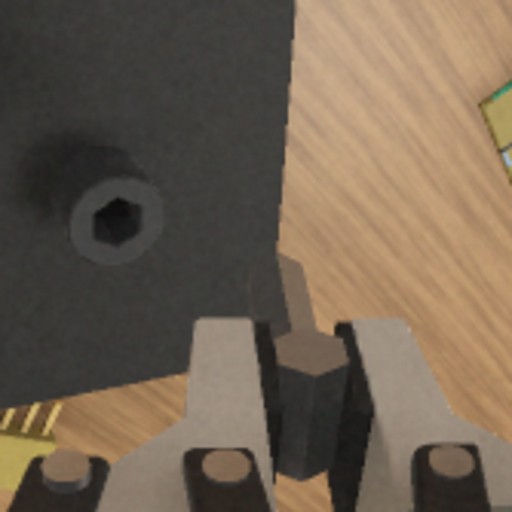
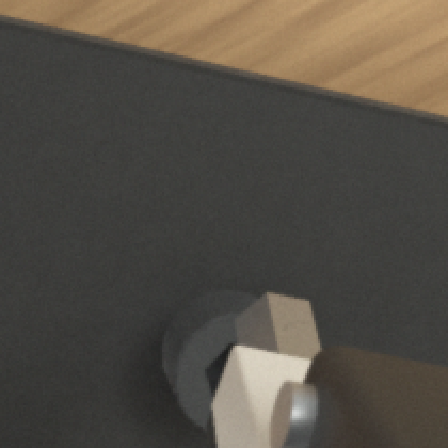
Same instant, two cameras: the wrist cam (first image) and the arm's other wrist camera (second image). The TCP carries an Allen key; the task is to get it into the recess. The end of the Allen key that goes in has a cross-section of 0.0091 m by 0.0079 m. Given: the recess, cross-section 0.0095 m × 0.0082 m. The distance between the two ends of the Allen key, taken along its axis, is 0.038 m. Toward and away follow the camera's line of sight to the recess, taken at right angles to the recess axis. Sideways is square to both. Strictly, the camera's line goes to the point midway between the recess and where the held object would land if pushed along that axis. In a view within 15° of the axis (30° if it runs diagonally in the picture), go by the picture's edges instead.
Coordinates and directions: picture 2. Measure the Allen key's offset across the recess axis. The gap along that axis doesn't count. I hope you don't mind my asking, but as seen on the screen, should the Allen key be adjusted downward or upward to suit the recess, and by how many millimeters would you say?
Downward, 15.4 mm

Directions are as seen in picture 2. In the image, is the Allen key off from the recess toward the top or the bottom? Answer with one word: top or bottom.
top

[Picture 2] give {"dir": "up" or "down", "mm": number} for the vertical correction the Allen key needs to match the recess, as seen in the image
{"dir": "down", "mm": 15.4}

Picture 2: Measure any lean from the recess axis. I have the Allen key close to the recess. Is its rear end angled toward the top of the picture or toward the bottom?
Bottom

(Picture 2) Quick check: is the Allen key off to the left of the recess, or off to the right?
It's off to the left.
